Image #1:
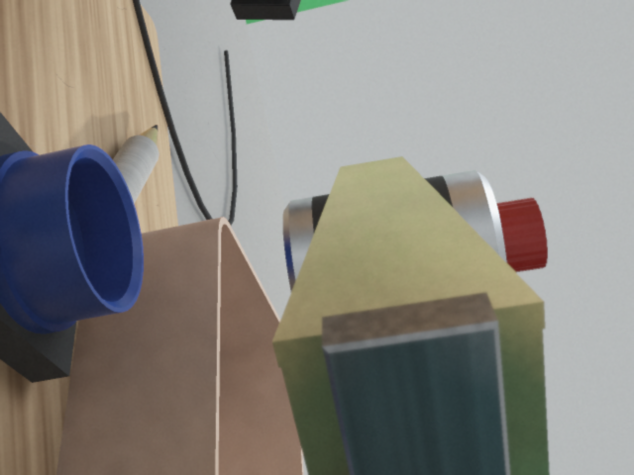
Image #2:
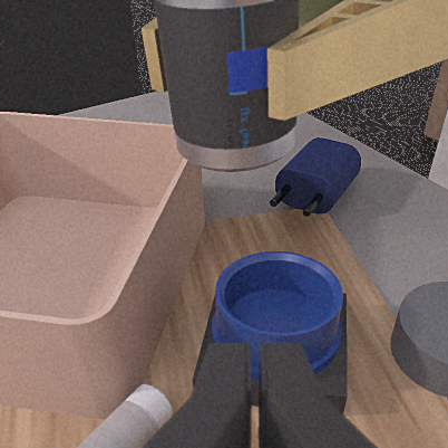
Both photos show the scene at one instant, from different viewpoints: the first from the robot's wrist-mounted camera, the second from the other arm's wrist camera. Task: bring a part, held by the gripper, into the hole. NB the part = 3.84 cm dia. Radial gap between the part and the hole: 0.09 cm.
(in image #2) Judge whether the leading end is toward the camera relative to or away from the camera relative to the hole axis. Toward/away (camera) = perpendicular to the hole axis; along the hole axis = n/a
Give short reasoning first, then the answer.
Image #2: leading end at x=236, y=145, hole at x=279, y=289
Image #1: leading end at x=295, y=270, hole at x=108, y=228
Let g be the gap along the axis, d the offset away from image #2's camera, and s the offset to the right in image #2
s ≈ -16.2 mm
In image #2 it looks 45.3 mm out along the axis: 0.76 g + 0.65 d + 0.04 s = 45.3
In image #1 it looks 45.8 mm out along the axis: 0.92 g - 0.22 d - 0.33 s = 45.8
Solving: g = 47.6 mm, d = 15.1 mm
So: away

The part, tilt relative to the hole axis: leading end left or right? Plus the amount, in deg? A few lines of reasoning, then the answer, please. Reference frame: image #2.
Leading end at x=236, y=145
30 mm back along its center line: x=229, y=43
If it were straight, that would be at x=236, y=43
The difference has a component of 6.5 px left
At about 3.55 px/mm, that's 6.5 / 3.55 = 1.8 mm
Its tail end leans asin(1.8 / 30) = 3° that way, so its leading end points right
So: right, 3°

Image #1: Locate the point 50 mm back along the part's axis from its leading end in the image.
x=477, y=242

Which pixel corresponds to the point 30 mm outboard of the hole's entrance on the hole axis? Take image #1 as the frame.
x=212, y=207

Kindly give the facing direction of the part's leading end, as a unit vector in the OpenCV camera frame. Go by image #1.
[-0.98, 0.16, 0.08]

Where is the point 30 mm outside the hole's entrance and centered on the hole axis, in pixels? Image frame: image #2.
x=284, y=219

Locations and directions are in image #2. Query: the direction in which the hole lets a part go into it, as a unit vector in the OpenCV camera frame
[0.00, 0.71, 0.71]

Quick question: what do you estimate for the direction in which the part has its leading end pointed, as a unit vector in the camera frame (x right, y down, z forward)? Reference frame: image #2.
[0.06, 0.71, 0.70]

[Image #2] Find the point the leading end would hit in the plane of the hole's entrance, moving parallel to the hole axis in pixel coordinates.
x=237, y=262

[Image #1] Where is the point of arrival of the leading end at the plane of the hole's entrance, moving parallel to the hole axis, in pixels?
x=132, y=301
